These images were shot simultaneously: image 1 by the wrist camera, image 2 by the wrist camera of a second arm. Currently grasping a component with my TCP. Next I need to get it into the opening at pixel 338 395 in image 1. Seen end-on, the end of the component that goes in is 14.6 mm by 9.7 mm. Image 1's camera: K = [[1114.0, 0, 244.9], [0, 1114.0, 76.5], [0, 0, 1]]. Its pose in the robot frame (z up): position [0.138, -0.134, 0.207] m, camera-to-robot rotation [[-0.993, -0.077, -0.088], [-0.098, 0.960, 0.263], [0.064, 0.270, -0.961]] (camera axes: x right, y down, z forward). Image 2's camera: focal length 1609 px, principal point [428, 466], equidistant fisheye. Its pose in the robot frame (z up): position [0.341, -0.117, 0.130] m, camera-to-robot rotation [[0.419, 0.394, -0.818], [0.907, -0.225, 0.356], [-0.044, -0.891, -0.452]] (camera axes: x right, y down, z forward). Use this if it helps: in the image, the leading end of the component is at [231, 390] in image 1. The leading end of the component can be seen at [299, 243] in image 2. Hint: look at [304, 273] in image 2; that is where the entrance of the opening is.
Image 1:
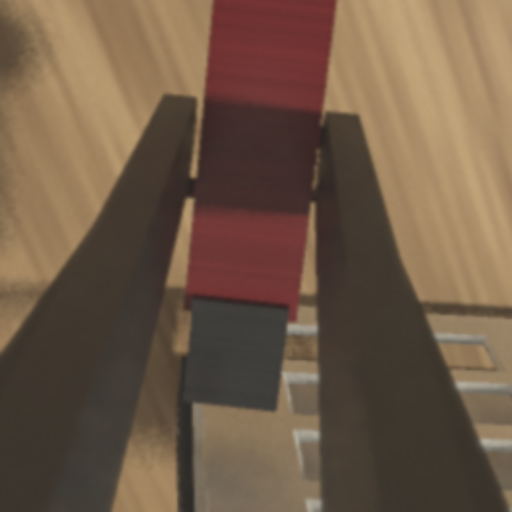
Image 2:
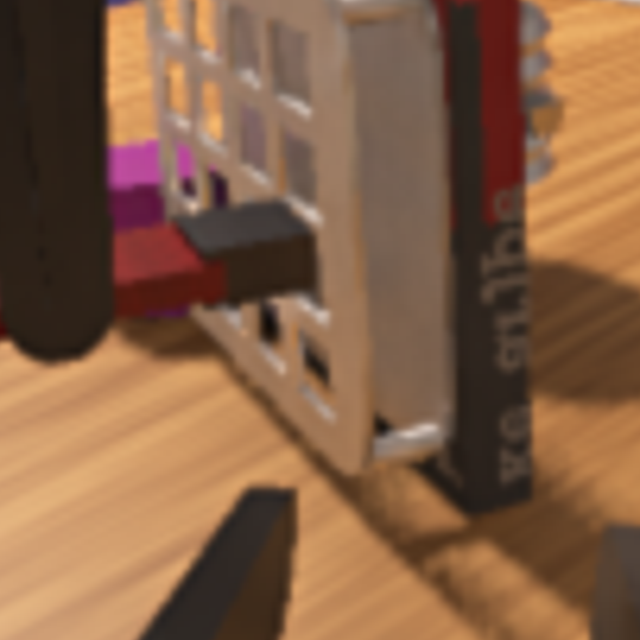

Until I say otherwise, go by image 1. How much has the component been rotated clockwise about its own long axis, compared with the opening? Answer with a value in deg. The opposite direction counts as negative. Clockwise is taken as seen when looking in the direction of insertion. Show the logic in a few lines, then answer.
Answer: Across its tip, its midline runs from [187, 385] to [275, 395]
Matched to the opening, that would run from [187, 388] to [274, 393]
So it's rolled about 6° clockwise
So: 6
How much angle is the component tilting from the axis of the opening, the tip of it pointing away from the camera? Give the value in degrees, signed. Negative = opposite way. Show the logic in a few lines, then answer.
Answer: Tip at [231, 390]
50 mm back along its center line: [264, 89]
If it were straight, that would be at [263, 87]
The difference has a component of 1.8 px nearer to the camera
At about 1.9 px/mm, that's 1.8 / 1.9 = 0.9 mm
Its back end leans asin(0.9 / 50) = 1° that way, so its tip points further from the camera
So: 1
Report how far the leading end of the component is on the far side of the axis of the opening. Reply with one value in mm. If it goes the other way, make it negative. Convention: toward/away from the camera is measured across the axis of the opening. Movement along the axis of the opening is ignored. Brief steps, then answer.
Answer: Image 1: tip at [231, 390], opening at [338, 395]
Image 2: tip at [299, 243], opening at [304, 273]
Let g be the gap along the axis, d the offset away from image 1's camera, and s the offset to the right in image 1
s ≈ -17.6 mm
In image 1 it looks -2.0 mm out along the axis: 0.86 g + 0.51 d + 0.03 s = -2.0
In image 2 it looks -4.7 mm across the axis (down is positive): 0.86 d - 0.5 s = -4.7
Solving: g = 7.6 mm, d = -15.7 mm
So: -15.7
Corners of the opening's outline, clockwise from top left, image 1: [287, 374], [380, 379], [392, 417], [294, 411]
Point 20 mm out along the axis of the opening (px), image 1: [353, 289]
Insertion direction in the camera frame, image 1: [-0.10, 0.96, 0.26]
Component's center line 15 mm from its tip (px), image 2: [205, 259]
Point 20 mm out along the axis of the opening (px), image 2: [190, 296]
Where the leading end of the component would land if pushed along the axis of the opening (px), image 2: [343, 234]
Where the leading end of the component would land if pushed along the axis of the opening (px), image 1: [227, 431]
